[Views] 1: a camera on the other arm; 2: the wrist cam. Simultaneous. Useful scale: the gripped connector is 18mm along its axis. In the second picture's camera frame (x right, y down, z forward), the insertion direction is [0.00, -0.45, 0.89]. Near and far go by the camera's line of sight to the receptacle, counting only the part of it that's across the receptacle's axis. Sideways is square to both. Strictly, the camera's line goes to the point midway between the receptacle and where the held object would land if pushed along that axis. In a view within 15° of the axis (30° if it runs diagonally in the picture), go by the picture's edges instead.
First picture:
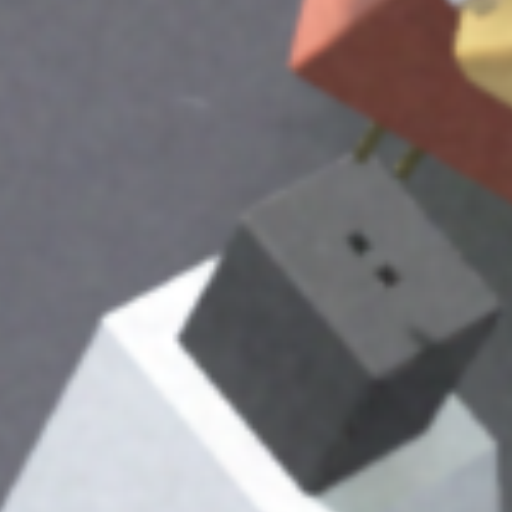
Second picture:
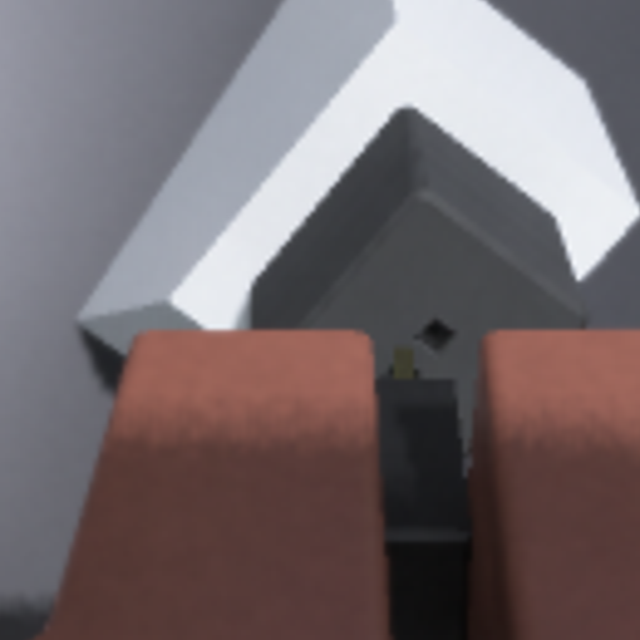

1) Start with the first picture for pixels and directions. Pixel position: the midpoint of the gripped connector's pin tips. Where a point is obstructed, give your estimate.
(380, 165)
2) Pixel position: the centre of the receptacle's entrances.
(375, 259)
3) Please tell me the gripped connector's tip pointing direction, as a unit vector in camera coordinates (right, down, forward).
[-0.35, 0.58, 0.73]
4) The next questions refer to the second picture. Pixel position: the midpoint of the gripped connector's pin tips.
(401, 382)
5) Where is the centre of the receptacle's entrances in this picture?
(418, 357)
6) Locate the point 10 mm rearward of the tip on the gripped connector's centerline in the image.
(410, 496)
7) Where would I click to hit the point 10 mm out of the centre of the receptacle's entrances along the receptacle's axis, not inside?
(432, 451)
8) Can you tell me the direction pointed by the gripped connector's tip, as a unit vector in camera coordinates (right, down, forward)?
[0.02, -0.48, 0.88]
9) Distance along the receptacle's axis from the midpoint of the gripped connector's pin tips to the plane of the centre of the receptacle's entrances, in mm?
9.3 mm
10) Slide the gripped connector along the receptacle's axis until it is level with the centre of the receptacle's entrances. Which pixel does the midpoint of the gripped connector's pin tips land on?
(390, 299)
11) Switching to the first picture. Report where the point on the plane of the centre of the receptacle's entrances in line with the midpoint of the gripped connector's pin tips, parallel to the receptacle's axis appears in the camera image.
(324, 259)
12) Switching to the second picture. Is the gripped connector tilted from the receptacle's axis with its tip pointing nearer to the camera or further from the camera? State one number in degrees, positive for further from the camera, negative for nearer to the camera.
-1
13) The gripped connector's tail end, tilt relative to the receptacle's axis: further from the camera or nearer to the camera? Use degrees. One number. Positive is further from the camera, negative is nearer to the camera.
1
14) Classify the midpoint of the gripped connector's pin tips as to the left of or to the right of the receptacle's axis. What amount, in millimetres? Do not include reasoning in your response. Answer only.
Left, 0.9 mm
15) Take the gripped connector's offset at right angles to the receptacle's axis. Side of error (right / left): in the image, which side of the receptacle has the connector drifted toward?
Left
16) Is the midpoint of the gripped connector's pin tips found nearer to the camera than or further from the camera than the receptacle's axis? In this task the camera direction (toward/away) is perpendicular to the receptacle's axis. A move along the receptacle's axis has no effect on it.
Nearer
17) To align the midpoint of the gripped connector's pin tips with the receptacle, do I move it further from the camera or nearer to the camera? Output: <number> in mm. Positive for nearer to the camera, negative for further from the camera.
-3.1
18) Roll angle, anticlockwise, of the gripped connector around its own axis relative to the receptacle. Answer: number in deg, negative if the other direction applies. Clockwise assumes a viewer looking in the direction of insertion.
38
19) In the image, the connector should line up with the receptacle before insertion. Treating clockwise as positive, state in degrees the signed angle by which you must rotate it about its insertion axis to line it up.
+38°
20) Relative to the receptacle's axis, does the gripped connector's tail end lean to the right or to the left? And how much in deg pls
Left, 2°
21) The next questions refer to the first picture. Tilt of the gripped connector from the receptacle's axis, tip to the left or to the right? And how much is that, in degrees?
Left, 2°
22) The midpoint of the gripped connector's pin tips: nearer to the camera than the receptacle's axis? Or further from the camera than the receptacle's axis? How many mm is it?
Nearer, 2.0 mm
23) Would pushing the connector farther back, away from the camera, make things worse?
No
